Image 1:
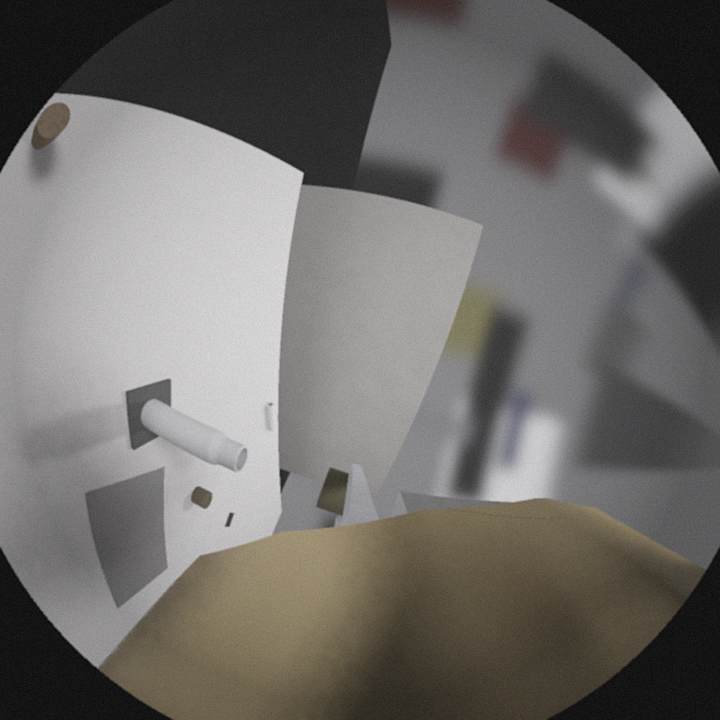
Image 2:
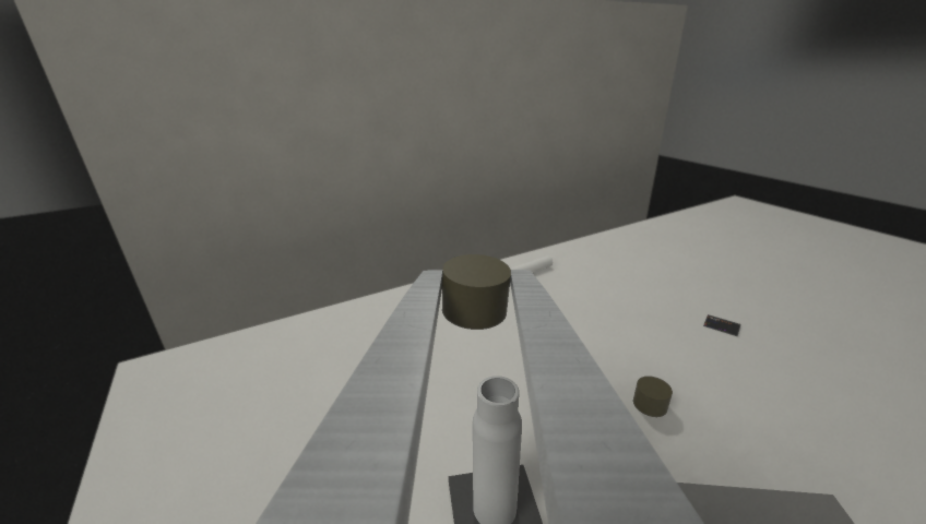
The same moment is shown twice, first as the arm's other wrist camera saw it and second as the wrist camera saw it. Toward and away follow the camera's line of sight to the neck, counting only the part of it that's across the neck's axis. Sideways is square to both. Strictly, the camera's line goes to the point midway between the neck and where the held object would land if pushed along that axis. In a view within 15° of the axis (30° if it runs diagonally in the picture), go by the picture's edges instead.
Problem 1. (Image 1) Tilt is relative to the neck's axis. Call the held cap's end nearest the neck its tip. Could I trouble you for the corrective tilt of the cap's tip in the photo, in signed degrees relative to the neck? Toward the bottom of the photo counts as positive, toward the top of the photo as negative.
+3°
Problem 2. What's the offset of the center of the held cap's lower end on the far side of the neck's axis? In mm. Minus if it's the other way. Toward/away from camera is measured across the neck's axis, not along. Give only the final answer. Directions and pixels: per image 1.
-25
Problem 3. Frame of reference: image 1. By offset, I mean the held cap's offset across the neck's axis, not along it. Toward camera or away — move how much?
25 mm away from the camera.
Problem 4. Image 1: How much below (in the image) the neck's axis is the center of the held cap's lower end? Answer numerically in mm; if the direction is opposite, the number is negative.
0
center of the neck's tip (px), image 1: x=241, y=459
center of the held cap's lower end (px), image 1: x=322, y=487
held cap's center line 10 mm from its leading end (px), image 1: x=338, y=492
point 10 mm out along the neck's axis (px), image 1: x=253, y=463
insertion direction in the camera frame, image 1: [-0.97, -0.25, 0.04]
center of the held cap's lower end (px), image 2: x=474, y=310
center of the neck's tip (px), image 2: x=498, y=389
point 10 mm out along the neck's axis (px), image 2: x=498, y=375
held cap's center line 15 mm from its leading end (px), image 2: x=476, y=279
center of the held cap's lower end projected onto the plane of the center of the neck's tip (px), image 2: x=475, y=422
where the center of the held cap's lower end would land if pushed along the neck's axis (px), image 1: x=229, y=453
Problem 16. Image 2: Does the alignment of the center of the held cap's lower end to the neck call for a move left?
no
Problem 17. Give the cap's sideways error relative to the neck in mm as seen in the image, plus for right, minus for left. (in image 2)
-11 mm
